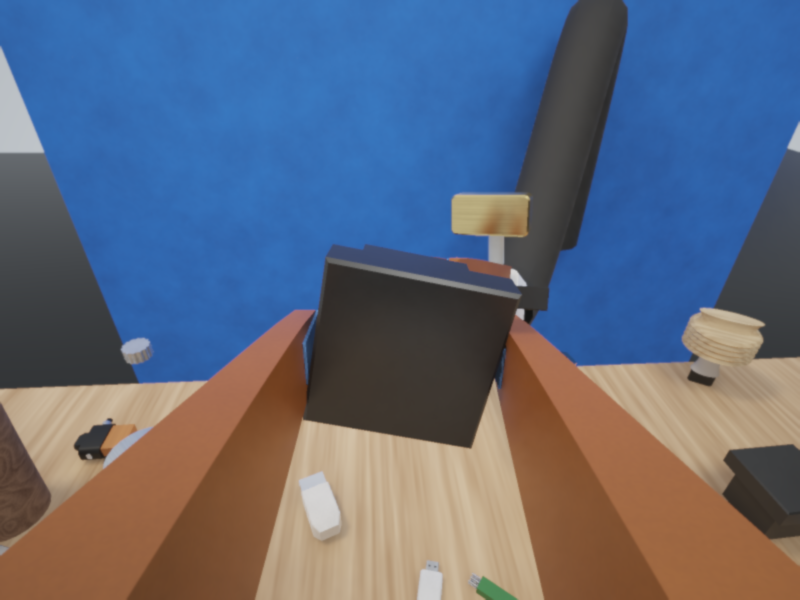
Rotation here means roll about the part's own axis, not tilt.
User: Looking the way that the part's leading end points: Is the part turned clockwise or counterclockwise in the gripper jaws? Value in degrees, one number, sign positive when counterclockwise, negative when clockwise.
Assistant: -11
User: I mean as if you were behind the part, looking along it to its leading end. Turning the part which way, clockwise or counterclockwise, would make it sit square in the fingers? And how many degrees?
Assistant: counterclockwise, 11 degrees
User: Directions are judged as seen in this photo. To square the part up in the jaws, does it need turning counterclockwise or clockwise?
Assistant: counterclockwise
